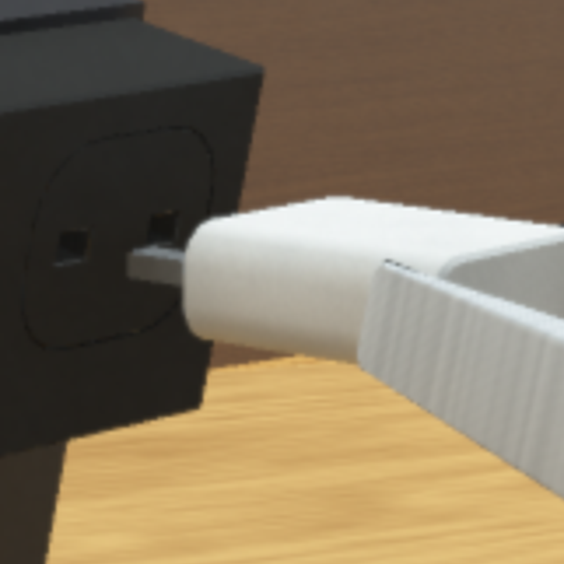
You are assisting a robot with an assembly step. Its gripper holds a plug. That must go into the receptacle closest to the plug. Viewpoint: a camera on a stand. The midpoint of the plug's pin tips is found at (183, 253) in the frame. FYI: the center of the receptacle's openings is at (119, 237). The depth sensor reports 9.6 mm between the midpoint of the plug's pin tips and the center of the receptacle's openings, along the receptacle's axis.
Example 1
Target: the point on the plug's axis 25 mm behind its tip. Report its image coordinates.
(309, 272)
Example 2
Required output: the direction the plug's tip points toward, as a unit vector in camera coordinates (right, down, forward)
[-0.68, -0.11, 0.72]
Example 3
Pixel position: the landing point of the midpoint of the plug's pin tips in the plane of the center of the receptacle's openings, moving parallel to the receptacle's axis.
(138, 234)
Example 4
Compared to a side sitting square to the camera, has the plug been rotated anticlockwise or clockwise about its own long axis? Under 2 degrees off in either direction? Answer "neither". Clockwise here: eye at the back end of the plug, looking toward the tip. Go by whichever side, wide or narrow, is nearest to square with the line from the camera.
Anticlockwise
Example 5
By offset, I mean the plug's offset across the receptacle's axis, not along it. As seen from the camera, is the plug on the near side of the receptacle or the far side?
far
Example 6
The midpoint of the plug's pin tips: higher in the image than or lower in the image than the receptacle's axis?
Higher
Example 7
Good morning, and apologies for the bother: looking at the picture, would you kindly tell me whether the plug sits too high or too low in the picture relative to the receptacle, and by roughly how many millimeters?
Too high, by 2 mm
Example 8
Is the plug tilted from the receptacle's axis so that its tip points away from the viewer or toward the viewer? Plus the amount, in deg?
Away, 5 degrees
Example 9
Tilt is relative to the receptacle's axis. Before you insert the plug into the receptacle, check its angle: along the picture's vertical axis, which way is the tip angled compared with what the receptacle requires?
Down
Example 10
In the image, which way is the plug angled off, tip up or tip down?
Tip down
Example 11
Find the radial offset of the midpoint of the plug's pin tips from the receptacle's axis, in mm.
5 mm
